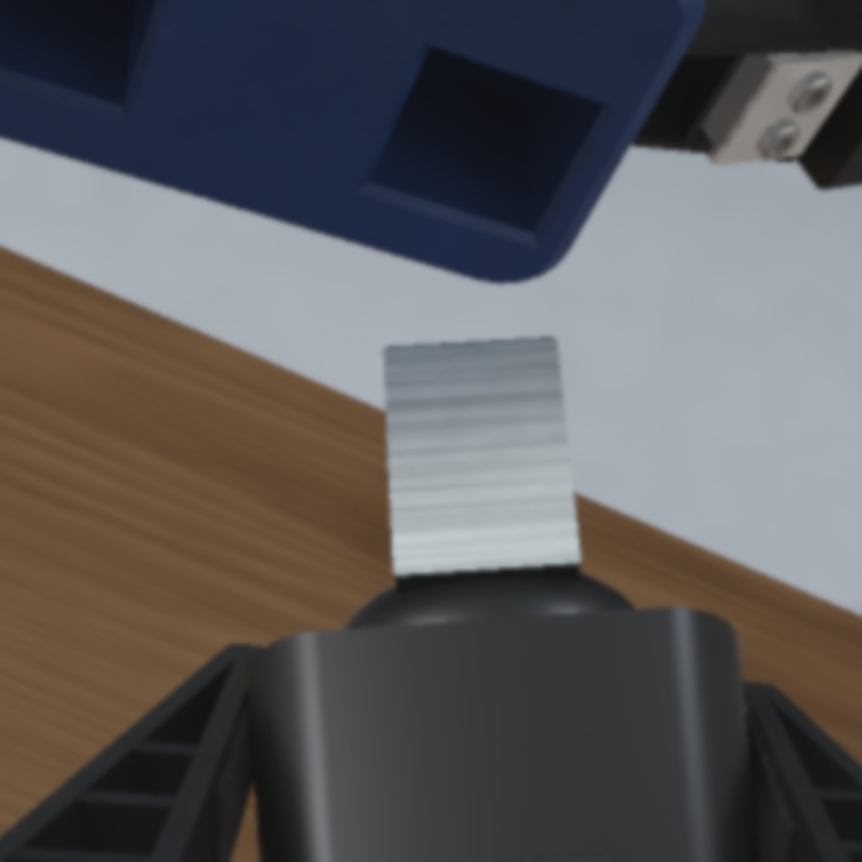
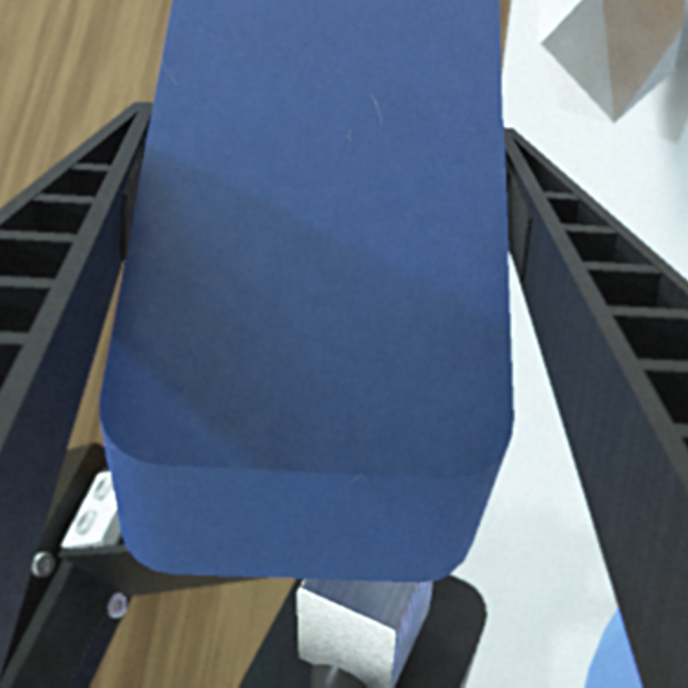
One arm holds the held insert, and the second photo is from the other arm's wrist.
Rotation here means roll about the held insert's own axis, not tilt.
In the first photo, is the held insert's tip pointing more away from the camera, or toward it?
Away

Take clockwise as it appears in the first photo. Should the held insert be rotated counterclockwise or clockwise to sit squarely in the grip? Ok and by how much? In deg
5.3 degrees clockwise

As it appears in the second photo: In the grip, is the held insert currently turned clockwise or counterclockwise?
Clockwise

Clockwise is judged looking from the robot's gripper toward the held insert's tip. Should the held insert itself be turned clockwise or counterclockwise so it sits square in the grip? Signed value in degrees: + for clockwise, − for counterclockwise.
5.3
